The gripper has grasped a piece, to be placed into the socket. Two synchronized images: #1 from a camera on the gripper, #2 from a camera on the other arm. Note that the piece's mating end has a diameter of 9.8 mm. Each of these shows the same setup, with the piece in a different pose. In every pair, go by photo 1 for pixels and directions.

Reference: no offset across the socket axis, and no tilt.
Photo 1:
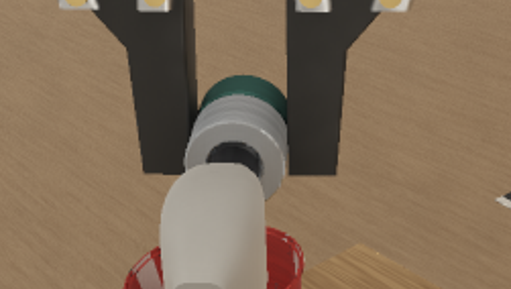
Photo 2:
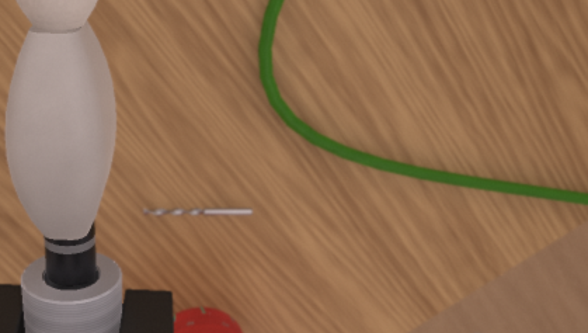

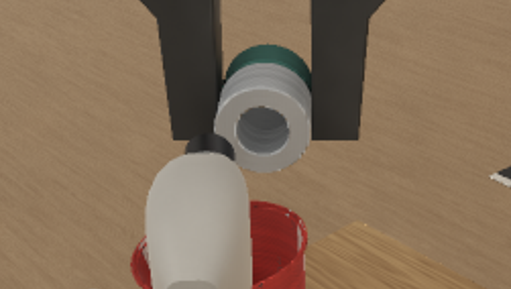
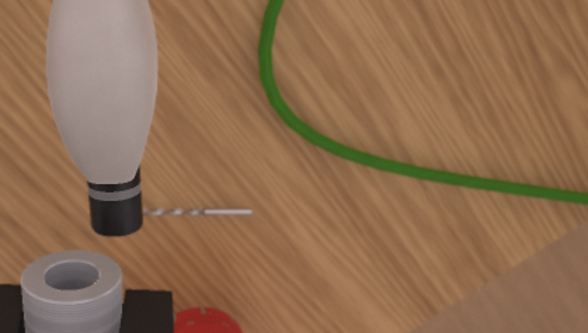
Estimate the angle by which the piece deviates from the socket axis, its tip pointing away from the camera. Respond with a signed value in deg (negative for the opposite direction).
-1
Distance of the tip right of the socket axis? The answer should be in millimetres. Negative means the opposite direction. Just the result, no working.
-9
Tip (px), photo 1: [209, 153]
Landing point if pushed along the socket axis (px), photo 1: [215, 126]

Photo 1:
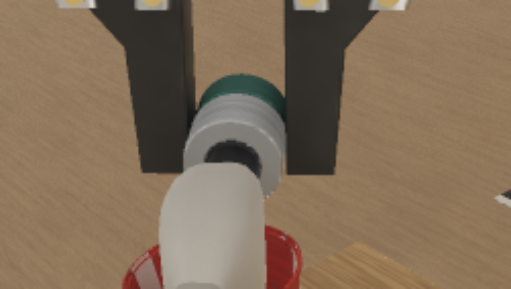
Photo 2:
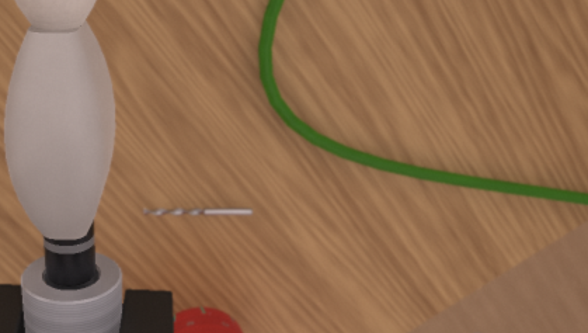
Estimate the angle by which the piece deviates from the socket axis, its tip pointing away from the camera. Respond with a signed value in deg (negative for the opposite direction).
0
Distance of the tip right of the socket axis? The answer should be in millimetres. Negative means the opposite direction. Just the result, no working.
0
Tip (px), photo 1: [233, 166]
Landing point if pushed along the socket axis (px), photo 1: [233, 165]

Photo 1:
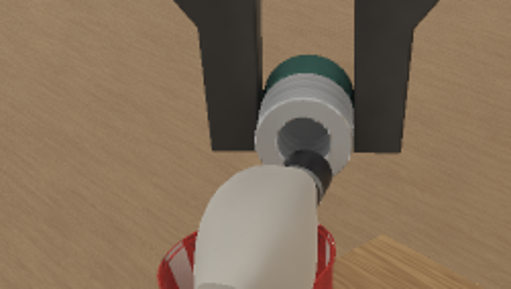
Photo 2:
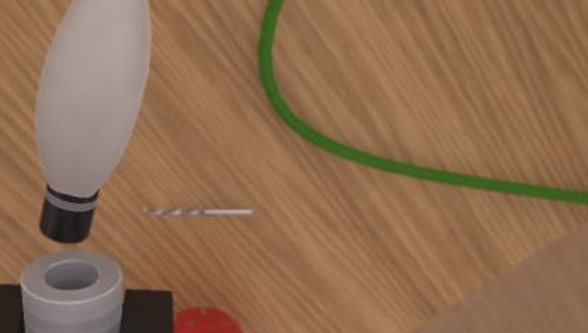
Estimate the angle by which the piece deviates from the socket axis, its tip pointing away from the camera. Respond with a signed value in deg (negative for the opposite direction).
-2
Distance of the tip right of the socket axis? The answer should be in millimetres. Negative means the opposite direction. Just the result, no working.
2
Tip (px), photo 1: [308, 170]
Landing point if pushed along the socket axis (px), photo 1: [310, 149]

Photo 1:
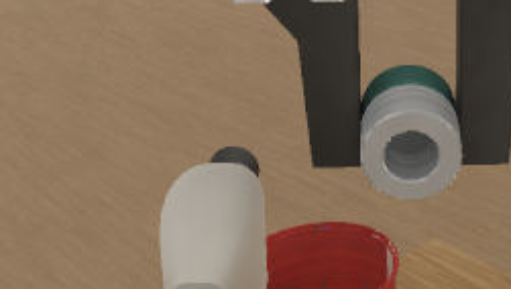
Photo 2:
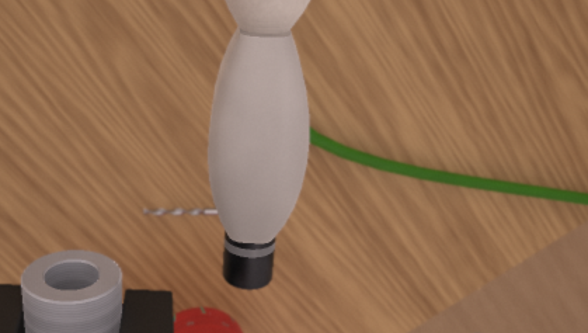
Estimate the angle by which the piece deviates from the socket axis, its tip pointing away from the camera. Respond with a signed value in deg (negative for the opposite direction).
0
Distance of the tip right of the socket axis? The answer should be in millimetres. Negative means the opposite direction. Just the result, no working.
-34
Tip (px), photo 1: [234, 167]
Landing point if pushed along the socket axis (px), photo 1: [234, 166]
